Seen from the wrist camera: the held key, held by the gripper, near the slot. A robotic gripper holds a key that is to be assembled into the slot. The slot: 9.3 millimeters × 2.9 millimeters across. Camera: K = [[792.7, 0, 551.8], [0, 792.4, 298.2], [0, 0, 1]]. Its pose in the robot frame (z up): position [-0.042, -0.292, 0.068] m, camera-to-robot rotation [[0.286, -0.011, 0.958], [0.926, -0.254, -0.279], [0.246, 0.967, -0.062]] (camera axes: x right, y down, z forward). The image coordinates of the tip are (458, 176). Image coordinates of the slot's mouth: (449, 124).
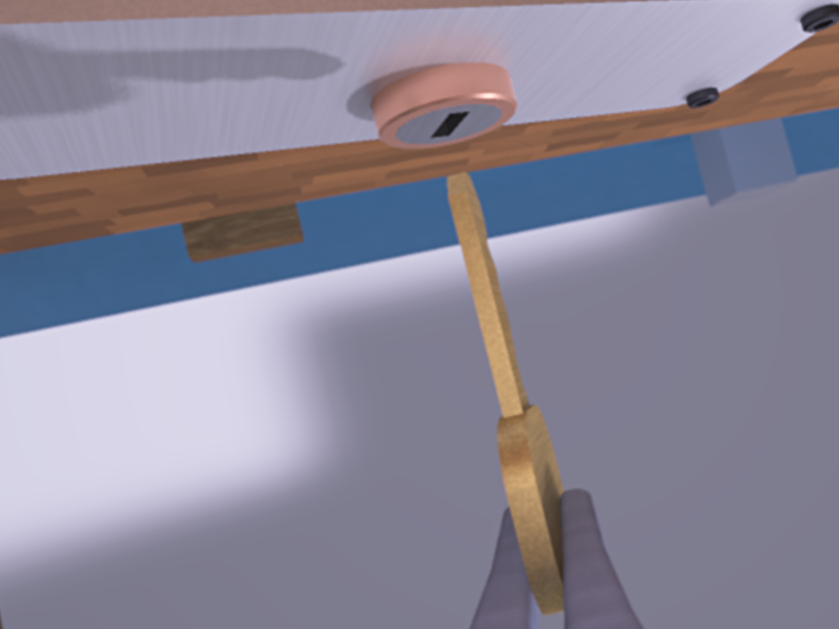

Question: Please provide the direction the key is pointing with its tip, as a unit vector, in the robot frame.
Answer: [0.00, 0.00, -1.00]

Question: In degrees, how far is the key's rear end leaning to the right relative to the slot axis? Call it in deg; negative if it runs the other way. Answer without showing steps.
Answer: 0

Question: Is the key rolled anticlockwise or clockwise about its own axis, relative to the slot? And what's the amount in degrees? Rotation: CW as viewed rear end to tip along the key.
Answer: anticlockwise, 30°

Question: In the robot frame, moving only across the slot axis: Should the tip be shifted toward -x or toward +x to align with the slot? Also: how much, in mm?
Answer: +x, 11.1 mm

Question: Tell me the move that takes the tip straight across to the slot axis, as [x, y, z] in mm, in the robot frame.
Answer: [11.1, -3.7, 0.0]

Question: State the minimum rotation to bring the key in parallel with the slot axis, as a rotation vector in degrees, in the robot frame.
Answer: [0, 0, 0]

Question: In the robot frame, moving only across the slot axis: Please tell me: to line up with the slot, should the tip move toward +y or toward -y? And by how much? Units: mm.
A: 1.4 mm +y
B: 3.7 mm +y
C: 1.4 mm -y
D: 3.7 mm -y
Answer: D

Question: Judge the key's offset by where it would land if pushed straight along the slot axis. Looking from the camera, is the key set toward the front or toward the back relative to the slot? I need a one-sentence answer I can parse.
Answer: It is set toward the front.

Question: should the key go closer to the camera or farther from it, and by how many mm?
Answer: farther from the camera, 11.7 mm

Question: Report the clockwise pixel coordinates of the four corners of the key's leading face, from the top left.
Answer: (447, 176), (465, 171), (469, 175), (452, 180)

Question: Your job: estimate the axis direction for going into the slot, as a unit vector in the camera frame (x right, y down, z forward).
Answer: [-0.25, -0.97, 0.06]

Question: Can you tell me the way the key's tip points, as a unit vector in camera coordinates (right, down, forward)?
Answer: [-0.25, -0.97, 0.06]

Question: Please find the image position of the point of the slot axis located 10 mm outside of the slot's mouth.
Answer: (467, 196)

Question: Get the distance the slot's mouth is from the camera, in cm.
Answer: 11.0 cm

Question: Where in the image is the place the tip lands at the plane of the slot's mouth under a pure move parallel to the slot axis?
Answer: (438, 96)

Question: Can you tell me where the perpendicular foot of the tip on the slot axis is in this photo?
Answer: (467, 195)
